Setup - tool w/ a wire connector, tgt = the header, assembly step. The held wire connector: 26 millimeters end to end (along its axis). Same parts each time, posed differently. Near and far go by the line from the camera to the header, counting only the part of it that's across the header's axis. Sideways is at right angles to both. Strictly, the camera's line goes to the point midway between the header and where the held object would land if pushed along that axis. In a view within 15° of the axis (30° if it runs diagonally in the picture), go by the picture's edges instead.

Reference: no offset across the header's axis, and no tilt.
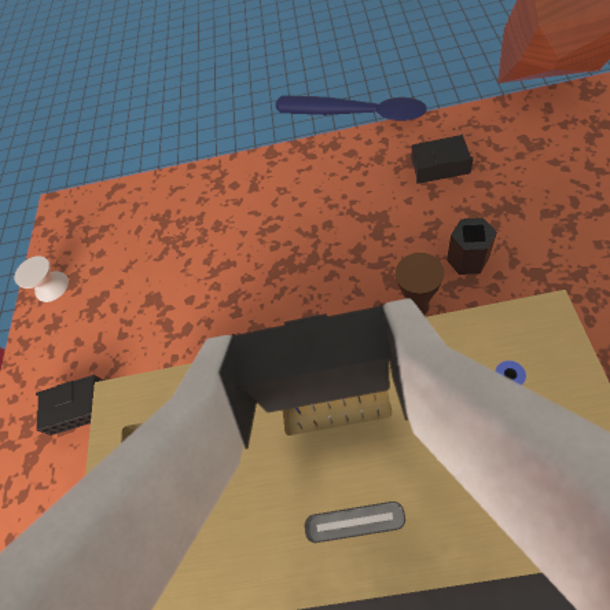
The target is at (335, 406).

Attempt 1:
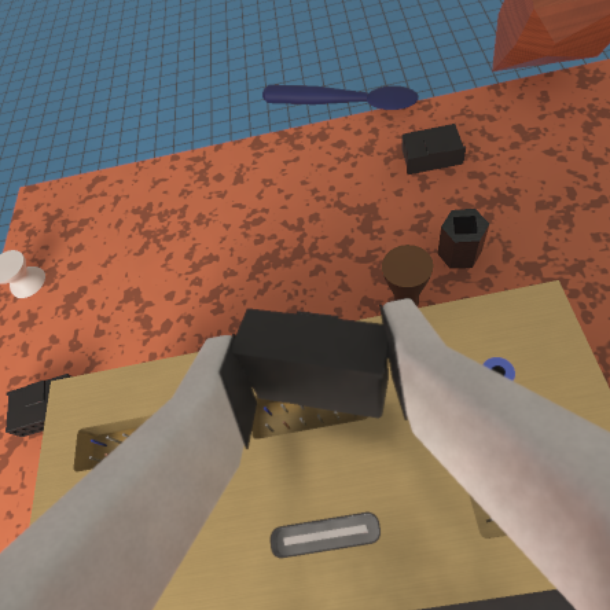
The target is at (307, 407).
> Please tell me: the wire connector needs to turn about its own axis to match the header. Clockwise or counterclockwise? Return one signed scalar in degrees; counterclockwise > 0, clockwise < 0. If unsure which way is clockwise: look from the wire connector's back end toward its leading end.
20.5
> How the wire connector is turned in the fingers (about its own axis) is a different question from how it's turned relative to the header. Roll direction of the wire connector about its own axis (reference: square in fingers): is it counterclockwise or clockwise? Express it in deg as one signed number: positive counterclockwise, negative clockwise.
-20.3
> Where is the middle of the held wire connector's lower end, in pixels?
(322, 387)
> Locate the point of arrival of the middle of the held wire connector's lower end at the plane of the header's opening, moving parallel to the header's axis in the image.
(329, 401)

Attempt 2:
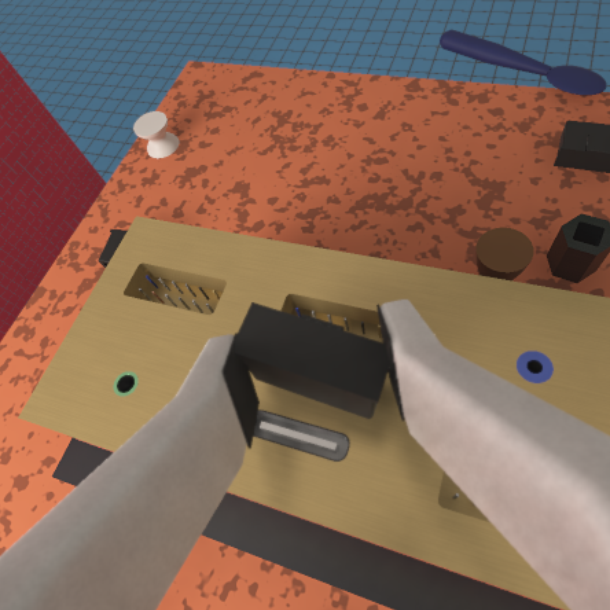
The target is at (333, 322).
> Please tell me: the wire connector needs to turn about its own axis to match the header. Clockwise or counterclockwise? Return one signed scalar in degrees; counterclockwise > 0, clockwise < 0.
2.8
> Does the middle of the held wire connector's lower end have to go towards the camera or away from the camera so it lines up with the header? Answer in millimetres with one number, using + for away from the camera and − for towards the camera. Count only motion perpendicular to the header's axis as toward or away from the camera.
18.6
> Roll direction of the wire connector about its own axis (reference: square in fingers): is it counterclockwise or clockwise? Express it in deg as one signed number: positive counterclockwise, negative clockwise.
-29.0
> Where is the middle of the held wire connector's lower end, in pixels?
(318, 377)
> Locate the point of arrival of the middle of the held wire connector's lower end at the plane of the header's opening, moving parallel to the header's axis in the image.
(321, 382)

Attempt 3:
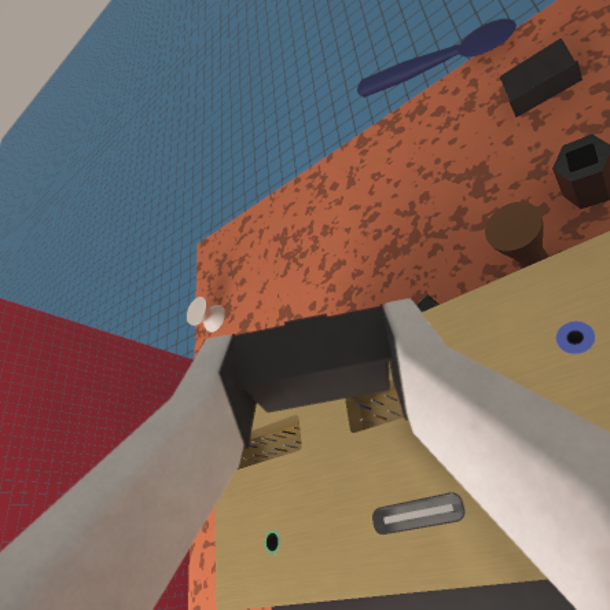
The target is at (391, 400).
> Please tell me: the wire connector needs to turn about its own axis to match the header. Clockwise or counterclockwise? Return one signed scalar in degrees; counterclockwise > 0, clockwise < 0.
-0.5
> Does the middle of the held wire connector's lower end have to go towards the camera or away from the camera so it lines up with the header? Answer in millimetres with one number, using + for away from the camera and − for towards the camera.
-2.1
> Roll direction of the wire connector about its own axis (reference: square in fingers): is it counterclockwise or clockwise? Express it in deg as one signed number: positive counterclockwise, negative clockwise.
0.0
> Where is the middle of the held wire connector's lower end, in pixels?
(323, 379)
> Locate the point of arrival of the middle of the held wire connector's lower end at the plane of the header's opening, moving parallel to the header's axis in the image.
(385, 402)

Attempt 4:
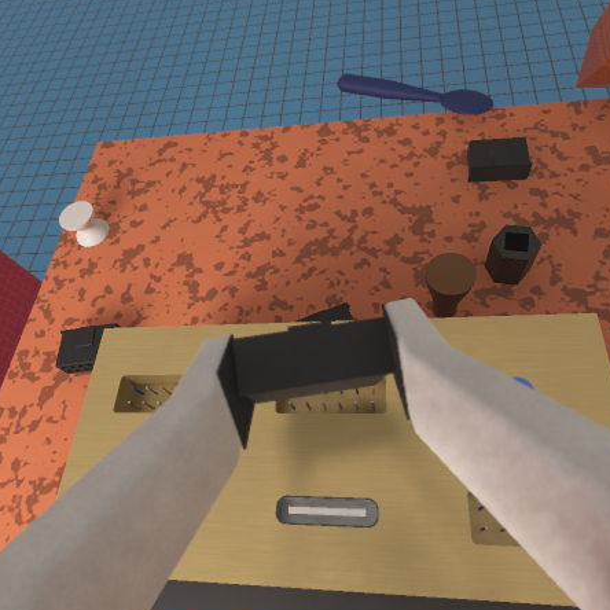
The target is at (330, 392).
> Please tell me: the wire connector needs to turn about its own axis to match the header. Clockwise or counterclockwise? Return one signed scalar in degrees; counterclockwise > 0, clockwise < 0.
-10.7
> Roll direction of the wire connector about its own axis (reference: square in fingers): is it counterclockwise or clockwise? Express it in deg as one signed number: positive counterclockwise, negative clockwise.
-0.9
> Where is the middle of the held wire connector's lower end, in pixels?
(313, 371)
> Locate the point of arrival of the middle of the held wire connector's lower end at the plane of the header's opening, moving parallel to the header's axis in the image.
(323, 394)

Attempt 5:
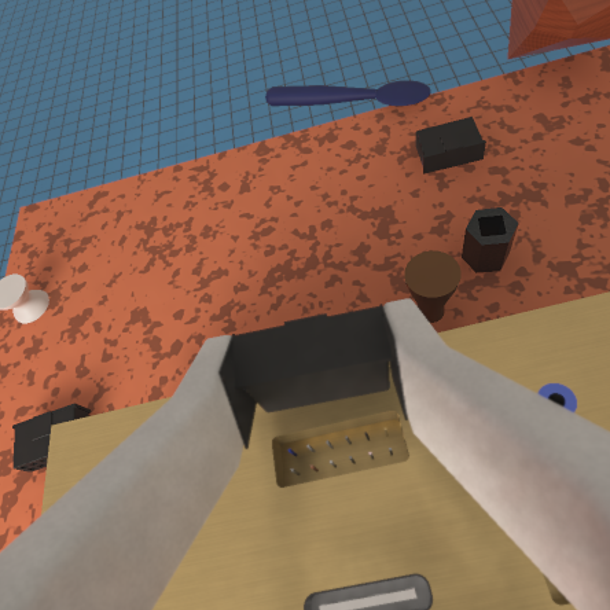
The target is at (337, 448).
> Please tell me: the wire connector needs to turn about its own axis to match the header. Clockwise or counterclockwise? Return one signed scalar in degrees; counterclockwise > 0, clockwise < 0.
1.7
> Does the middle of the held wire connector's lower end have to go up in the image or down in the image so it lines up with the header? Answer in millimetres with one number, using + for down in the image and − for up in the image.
20.3
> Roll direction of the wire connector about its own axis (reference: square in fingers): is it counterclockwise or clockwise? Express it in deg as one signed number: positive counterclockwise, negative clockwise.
0.0
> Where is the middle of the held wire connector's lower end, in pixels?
(323, 379)
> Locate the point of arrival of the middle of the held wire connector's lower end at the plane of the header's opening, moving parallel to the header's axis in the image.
(326, 383)

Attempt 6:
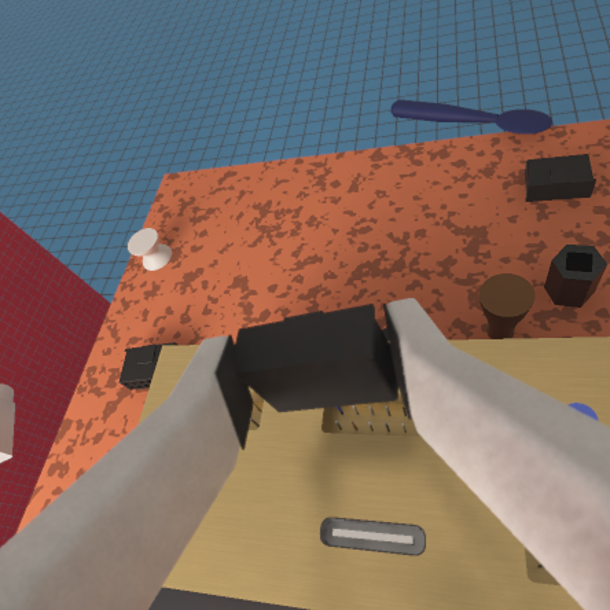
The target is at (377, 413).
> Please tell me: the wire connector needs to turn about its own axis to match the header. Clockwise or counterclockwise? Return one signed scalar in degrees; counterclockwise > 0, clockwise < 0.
-3.1
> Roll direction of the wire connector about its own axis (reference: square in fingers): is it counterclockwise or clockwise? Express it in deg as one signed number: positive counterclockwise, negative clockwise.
-12.2
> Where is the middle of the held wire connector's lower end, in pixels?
(336, 385)
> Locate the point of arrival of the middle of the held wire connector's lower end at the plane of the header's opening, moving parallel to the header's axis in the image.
(354, 415)

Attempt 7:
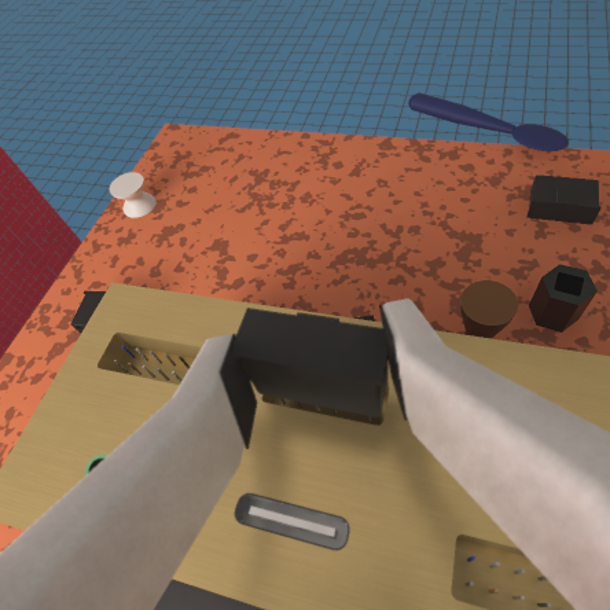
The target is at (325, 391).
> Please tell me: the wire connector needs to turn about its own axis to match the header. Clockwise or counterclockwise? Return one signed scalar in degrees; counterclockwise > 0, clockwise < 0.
0.0
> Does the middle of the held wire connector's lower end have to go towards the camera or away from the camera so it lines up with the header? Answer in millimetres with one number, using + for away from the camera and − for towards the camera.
0.2
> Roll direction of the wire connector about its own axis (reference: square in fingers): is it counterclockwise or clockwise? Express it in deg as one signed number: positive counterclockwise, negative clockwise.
-22.0
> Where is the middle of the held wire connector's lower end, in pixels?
(322, 383)
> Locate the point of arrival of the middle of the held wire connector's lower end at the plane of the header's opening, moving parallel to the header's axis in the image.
(324, 392)
